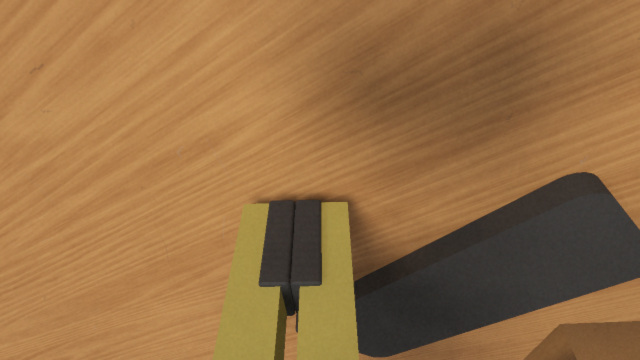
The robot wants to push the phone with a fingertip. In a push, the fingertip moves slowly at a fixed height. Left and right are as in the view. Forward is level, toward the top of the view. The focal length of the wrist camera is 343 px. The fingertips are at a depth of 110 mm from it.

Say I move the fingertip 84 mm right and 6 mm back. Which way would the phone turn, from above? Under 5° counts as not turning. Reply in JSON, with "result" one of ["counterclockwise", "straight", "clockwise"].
{"result": "clockwise"}
